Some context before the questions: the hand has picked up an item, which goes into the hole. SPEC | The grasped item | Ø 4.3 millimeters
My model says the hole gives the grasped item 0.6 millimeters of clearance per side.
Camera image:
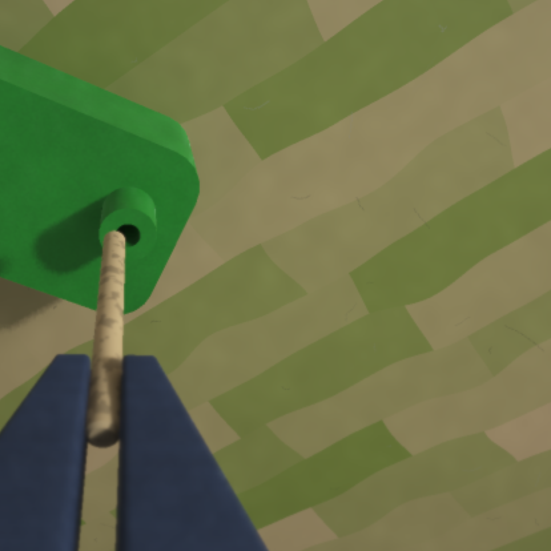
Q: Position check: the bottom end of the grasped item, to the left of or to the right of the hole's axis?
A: Left
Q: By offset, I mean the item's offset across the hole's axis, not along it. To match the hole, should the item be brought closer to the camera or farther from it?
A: Farther
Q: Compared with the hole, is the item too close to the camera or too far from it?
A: Too close
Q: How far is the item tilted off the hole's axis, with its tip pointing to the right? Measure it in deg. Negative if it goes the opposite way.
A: 0
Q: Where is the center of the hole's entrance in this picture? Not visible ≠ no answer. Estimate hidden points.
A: [127, 235]
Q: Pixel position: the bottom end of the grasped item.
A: [114, 239]
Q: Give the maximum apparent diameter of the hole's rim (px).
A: 25 px
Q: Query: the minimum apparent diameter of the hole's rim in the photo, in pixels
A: 23 px
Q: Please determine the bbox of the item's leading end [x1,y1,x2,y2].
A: [106, 232, 122, 246]
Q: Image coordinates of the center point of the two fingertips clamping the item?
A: [106, 378]
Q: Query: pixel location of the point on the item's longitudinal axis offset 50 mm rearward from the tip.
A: [104, 401]
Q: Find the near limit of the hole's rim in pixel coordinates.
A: [128, 223]
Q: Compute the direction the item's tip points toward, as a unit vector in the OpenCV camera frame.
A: [-0.01, -0.47, 0.88]
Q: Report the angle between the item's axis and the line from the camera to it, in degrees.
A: 25°
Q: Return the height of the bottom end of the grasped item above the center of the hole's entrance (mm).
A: 9.2 mm
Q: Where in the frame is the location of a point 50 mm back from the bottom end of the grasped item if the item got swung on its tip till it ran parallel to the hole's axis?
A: [101, 401]
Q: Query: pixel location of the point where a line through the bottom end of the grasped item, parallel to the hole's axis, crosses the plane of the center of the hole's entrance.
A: [115, 221]
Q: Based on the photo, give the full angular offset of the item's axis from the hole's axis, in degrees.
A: 0°
